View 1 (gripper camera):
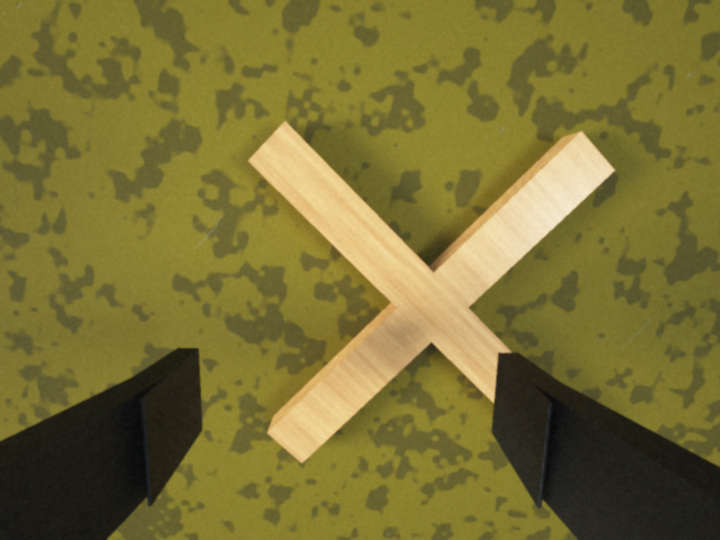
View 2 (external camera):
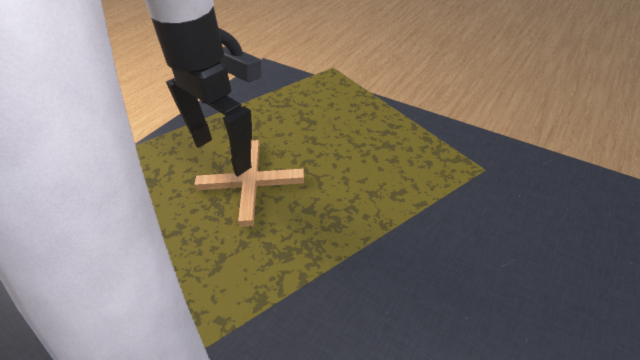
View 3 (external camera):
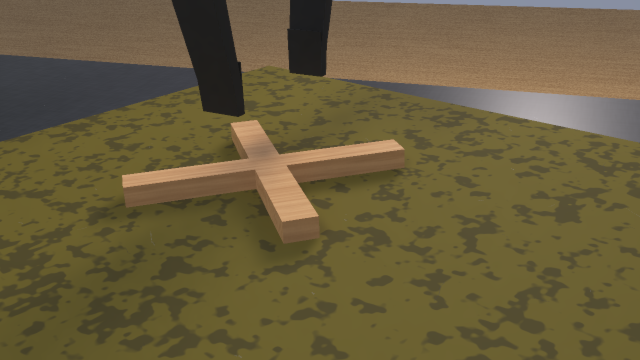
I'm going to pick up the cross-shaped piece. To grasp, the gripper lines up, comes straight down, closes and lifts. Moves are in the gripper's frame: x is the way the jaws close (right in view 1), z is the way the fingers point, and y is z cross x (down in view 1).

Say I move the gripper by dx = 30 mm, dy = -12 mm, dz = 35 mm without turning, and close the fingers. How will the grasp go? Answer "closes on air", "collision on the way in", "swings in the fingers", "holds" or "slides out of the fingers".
holds
